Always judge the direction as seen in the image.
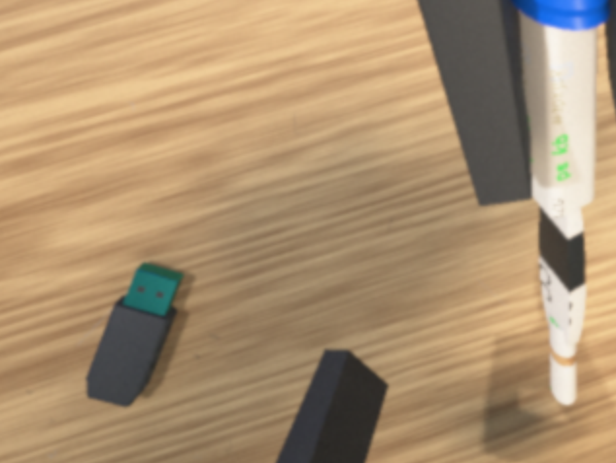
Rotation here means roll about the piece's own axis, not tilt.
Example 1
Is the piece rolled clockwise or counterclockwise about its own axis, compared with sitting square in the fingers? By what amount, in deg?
counterclockwise, 29°
